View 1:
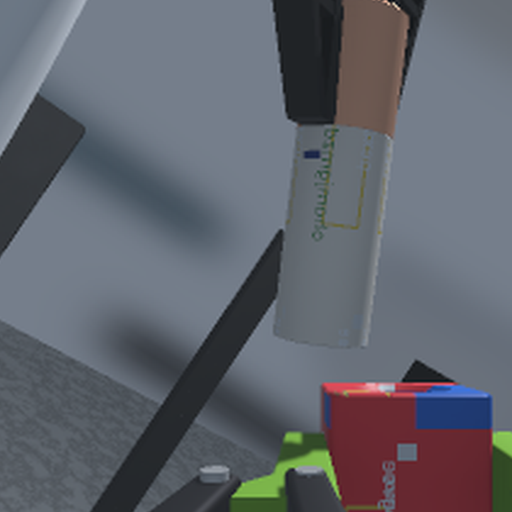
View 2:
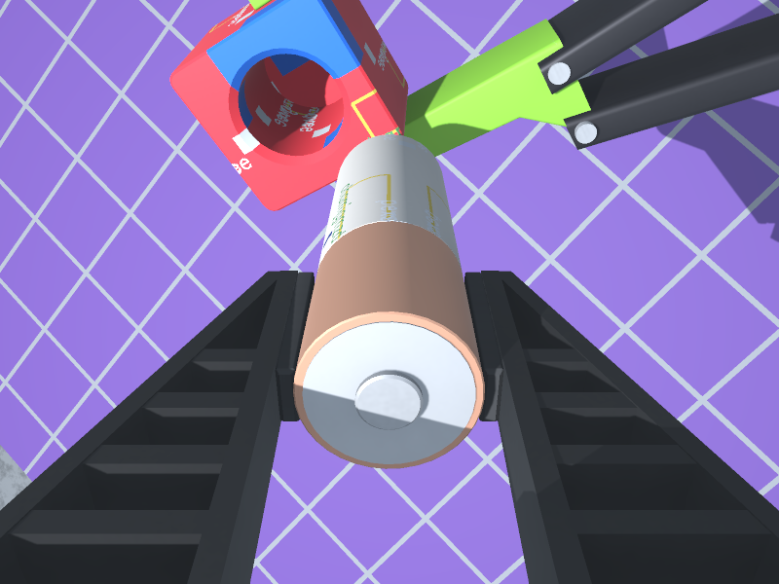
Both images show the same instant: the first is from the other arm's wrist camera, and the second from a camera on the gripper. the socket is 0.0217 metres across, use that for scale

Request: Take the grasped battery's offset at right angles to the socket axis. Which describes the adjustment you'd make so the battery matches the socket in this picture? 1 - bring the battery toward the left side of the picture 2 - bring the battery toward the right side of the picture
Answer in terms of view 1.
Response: 2

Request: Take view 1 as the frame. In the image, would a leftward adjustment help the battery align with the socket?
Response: No

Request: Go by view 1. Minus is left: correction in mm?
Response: 18.3 mm

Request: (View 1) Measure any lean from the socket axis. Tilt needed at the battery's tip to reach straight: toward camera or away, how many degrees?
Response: Toward, 6°

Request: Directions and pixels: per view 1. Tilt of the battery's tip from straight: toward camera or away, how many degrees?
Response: Away, 6°

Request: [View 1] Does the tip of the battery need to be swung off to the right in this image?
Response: Yes.

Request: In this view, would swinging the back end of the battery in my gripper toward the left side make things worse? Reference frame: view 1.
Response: No

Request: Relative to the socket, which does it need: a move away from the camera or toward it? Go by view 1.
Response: away

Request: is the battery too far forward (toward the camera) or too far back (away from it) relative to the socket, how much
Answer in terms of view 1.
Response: too far forward, 14.9 mm

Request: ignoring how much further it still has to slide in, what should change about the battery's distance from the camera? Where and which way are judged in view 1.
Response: make it farther
